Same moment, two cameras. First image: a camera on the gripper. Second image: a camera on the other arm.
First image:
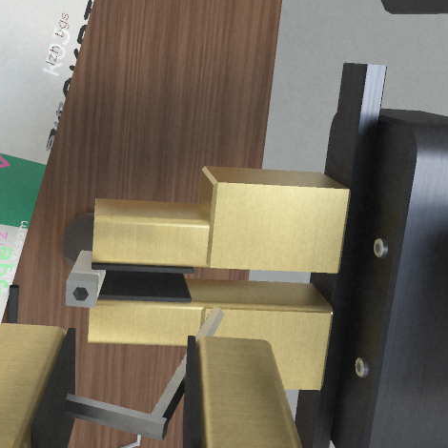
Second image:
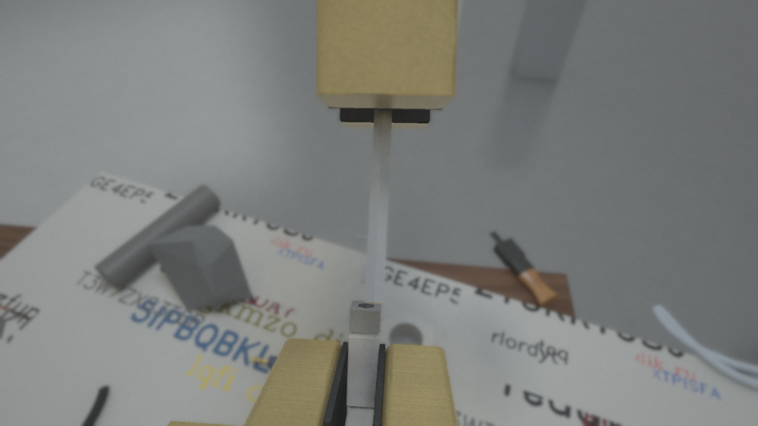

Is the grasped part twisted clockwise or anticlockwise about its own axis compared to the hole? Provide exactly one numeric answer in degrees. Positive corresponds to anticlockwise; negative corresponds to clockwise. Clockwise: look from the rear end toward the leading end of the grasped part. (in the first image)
2
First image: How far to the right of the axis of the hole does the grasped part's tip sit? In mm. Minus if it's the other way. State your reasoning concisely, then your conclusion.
Leading end at [217, 313], hole at [80, 294]
Gap along the axis ≈ 11.0 mm
Pushed straight in, it lands at [214, 294]
Its miss has a component of 132.6 px to the right
Scale that way ≈ 3.9 px/mm
Offset = 132.6 / 3.9 = 34.0 mm
So: 34.0
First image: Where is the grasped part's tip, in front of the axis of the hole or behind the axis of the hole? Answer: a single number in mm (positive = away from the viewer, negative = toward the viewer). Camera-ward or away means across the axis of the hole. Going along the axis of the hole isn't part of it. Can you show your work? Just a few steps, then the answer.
The first image: leading end at [217, 313], hole at [80, 294]
The second image: leading end at [374, 303], hole at [366, 305]
Let g be the gap along the axis, d the offset away from the first image's camera, and s the offset to the right in the first image
s ≈ 34.0 mm
In the first image it looks -7.5 mm out along the axis: 0.43 g + 0.87 d - 0.23 s = -7.5
In the second image it looks 0.3 mm out along the axis: 0.96 g + 0.03 d - 0.29 s = 0.3
Solving: g = 10.7 mm, d = -4.9 mm
So: -4.9
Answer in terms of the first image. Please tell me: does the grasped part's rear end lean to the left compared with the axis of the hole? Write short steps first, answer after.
Leading end at [217, 313]
30 mm back along its center line: [182, 376]
If it were straight, that would be at [227, 384]
The difference has a component of 44.9 px to the left
At about 5.36 px/mm, that's 44.9 / 5.36 = 8.4 mm
Its rear end leans asin(8.4 / 30) = 16° that way, so its leading end points to the right
So: Yes
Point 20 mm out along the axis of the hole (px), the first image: [66, 330]
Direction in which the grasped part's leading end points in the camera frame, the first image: [0.34, -0.17, 0.92]
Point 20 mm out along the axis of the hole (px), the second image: [369, 221]
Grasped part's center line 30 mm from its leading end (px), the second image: [382, 123]
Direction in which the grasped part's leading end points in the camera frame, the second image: [-0.05, 0.98, -0.19]
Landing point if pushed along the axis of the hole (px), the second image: [371, 370]
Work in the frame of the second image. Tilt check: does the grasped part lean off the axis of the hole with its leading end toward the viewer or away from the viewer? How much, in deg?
Toward, 16°
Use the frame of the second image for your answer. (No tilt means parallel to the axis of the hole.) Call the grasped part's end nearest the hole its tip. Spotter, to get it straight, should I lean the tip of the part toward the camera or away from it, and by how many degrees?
Away from the camera, 16°
